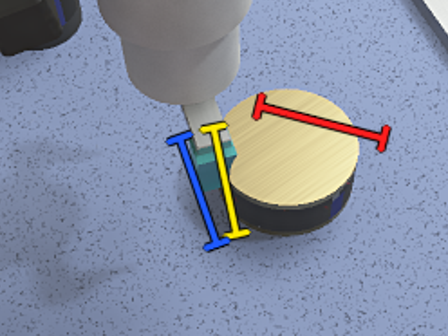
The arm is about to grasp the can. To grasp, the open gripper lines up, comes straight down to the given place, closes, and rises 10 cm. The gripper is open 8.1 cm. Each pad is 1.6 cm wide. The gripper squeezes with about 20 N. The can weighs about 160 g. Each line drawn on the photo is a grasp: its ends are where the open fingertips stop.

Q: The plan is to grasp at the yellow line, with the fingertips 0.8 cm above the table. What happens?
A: A finger catches its edge, and pushes it aside.
